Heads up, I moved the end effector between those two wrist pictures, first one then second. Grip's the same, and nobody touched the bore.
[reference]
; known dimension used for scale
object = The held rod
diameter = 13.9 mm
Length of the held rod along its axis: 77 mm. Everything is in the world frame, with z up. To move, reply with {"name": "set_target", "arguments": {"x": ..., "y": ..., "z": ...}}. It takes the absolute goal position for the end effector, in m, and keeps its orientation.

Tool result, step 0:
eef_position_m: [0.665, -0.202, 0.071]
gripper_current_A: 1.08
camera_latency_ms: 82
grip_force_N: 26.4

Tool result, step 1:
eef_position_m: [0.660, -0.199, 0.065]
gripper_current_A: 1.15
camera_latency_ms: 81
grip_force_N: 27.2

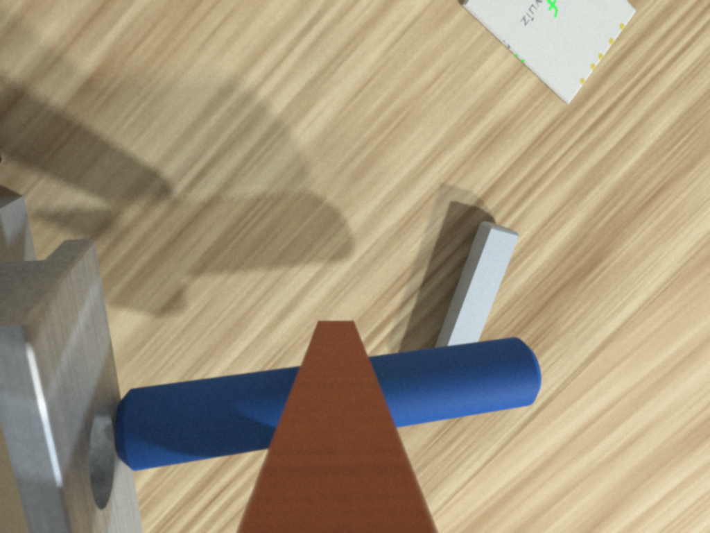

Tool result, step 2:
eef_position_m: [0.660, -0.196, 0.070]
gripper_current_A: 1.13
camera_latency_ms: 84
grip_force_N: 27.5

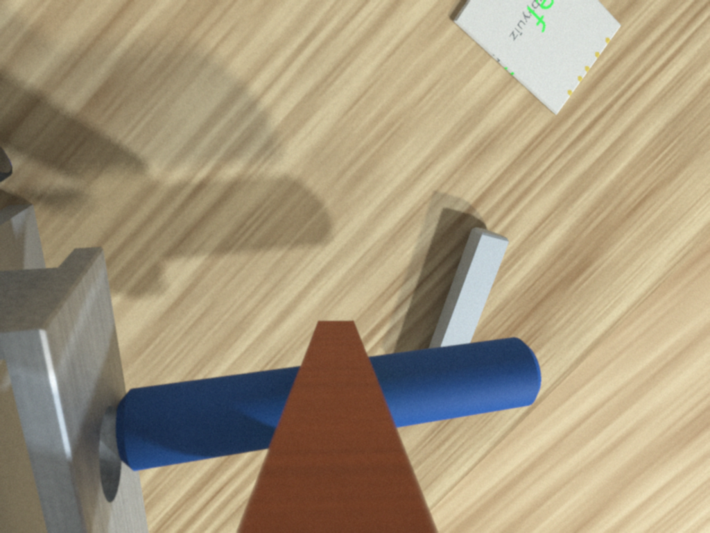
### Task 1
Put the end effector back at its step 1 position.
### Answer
{"name": "set_target", "arguments": {"x": 0.660, "y": -0.199, "z": 0.065}}
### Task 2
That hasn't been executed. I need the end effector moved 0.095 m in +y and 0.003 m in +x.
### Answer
{"name": "set_target", "arguments": {"x": 0.663, "y": -0.101, "z": 0.070}}
